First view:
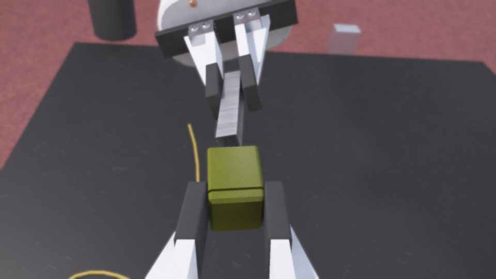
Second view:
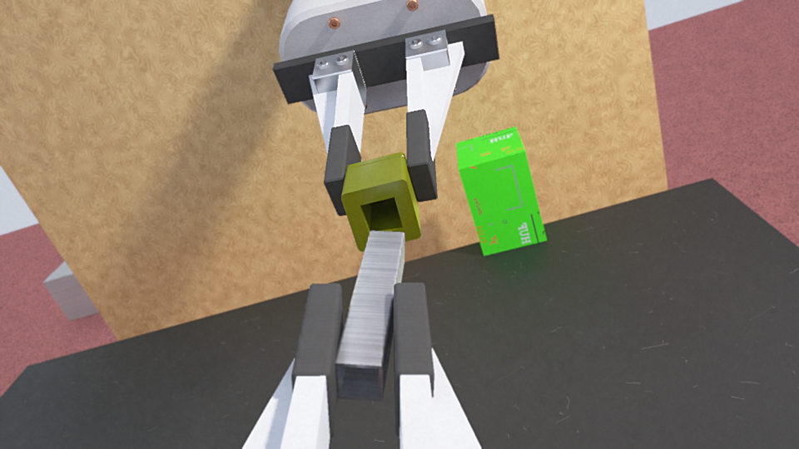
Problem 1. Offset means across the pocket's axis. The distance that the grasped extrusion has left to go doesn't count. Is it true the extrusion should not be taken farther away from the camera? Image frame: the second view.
Yes
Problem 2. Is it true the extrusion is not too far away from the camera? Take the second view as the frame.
No
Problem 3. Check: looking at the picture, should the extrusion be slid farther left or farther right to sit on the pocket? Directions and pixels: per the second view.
Farther left
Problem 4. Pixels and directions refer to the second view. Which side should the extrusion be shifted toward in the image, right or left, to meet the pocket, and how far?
Left, 1.7 mm
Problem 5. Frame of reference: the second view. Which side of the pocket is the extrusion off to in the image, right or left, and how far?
Right, 1.7 mm
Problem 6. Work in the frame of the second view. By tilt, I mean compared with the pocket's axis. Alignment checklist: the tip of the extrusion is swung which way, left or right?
right
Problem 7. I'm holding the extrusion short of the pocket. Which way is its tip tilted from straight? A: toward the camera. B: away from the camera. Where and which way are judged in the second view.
A
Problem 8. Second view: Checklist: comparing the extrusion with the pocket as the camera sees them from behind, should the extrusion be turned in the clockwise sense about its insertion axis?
No
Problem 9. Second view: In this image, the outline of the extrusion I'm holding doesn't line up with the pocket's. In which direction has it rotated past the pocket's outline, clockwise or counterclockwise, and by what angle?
Clockwise, 14.8°.
